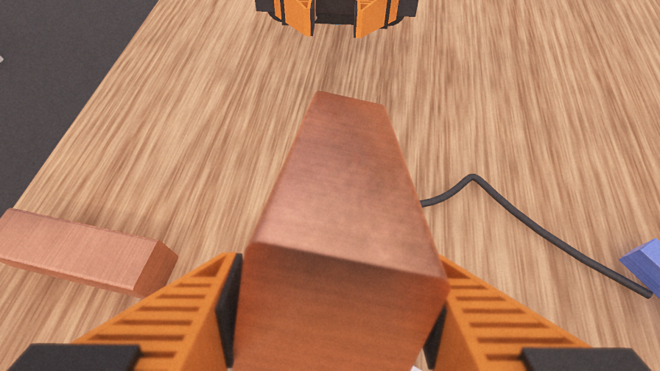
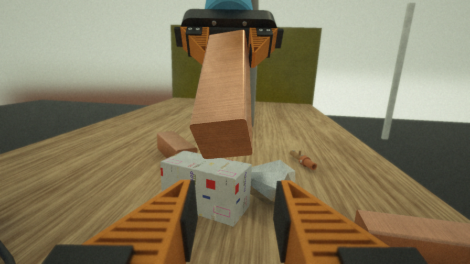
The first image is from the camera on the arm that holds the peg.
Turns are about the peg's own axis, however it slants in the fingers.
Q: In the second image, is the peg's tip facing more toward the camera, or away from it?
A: toward
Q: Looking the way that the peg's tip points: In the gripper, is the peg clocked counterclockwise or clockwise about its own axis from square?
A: clockwise
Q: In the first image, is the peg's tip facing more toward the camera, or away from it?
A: away
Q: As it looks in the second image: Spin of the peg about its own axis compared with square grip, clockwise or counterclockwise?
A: counterclockwise
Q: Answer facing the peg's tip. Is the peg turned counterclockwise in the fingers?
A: yes
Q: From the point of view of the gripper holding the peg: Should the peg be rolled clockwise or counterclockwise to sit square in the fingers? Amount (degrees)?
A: counterclockwise, 12°
